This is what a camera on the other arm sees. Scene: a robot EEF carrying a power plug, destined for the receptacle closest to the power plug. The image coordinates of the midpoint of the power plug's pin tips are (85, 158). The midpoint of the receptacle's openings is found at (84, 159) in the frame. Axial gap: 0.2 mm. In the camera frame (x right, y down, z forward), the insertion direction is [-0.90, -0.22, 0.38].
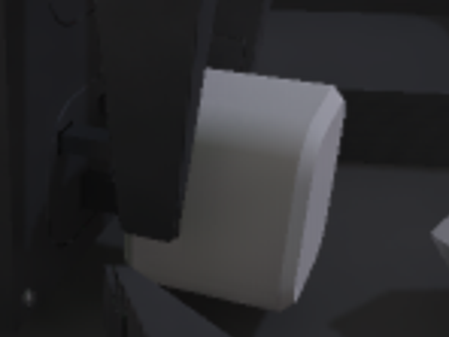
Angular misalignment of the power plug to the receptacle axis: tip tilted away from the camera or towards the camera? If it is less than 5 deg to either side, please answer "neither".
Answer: neither
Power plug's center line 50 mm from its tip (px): (309, 199)
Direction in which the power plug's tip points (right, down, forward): [-0.90, -0.22, 0.38]
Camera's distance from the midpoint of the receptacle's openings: 21.0 cm
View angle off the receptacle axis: 69 deg
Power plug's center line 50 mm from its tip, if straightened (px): (309, 199)
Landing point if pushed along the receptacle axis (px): (85, 158)
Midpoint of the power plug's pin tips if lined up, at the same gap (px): (85, 159)
